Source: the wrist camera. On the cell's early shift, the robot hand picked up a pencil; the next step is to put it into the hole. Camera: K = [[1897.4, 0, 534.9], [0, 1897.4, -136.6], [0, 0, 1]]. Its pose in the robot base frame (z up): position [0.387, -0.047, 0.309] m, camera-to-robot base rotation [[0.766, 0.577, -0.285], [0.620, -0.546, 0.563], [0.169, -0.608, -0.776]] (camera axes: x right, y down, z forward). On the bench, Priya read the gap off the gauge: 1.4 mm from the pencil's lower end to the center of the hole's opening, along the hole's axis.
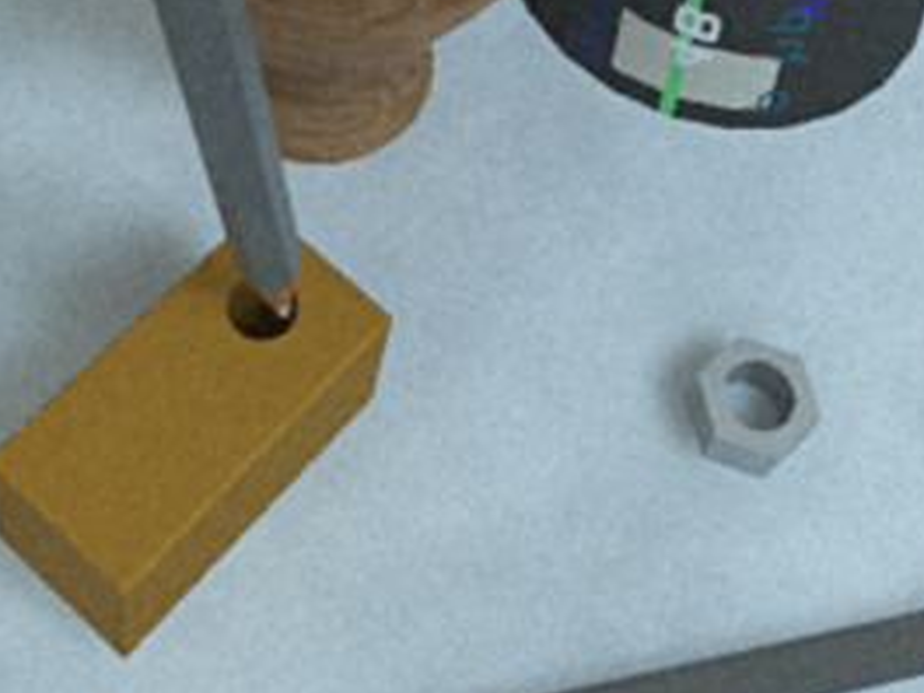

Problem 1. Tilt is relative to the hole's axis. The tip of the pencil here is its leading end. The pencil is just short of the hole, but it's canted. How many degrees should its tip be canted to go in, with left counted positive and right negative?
+9°
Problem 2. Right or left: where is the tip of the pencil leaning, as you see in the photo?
right
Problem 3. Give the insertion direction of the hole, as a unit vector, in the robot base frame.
[0.00, 0.00, -1.00]
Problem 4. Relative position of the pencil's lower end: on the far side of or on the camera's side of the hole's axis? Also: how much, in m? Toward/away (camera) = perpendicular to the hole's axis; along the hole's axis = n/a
0.001 m to the camera's side
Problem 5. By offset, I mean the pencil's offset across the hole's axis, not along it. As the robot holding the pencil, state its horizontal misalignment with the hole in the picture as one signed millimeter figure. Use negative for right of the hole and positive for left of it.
-3 mm
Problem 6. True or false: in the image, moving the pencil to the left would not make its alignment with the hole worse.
True
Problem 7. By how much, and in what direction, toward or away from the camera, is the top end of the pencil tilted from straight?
4° toward the camera
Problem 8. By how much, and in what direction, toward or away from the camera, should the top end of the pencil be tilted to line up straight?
4° away from the camera
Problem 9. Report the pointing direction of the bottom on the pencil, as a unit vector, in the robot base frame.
[0.08, 0.15, -0.99]
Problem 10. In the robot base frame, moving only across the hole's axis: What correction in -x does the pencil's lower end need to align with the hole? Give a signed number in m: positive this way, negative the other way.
0.003
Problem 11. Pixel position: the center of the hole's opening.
(262, 307)
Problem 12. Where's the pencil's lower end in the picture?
(283, 313)
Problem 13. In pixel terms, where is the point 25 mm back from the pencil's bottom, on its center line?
(266, 249)
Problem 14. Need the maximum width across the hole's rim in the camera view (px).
73
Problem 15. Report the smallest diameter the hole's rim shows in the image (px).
67
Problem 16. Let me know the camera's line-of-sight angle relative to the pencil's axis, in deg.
22
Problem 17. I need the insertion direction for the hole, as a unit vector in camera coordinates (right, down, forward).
[-0.17, 0.61, 0.78]
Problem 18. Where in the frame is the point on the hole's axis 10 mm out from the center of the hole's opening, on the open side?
(266, 278)
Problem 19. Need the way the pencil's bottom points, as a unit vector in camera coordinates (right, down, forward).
[-0.01, 0.56, 0.83]
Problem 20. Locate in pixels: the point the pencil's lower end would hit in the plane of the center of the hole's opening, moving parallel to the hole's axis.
(282, 316)
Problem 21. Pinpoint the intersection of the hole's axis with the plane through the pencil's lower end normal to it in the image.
(263, 303)
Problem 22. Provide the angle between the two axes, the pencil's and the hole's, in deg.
10
